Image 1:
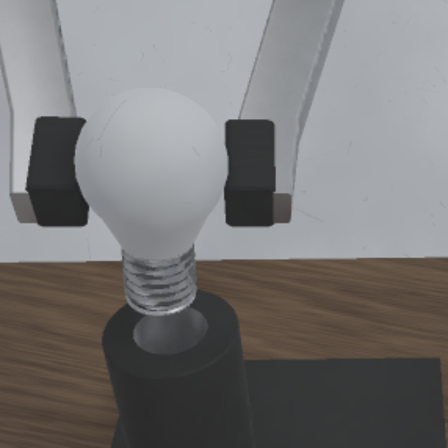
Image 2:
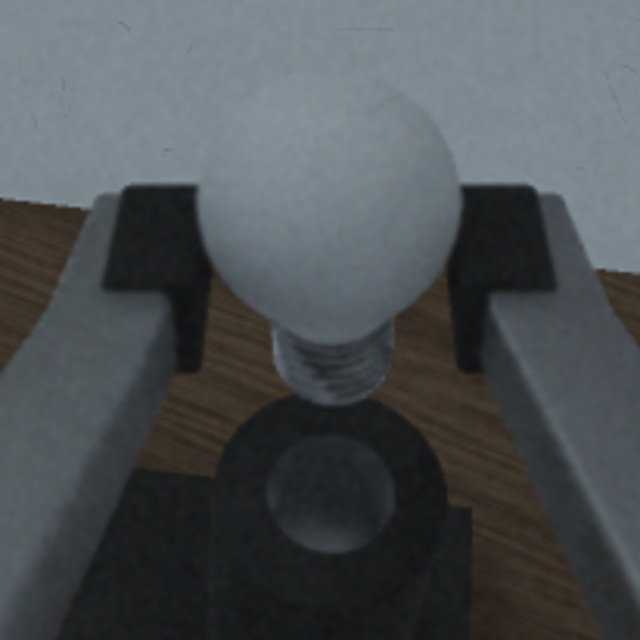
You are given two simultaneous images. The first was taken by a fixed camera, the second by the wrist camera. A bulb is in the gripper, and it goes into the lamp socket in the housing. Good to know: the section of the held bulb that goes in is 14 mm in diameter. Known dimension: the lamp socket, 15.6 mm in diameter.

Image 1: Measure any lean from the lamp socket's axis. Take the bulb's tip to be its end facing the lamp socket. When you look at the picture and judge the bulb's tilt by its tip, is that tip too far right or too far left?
The tip is too far left.
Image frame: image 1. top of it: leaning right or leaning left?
right
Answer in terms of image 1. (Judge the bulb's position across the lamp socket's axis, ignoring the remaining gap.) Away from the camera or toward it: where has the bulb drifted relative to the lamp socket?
Toward it
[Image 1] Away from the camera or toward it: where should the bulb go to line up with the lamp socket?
Away from it
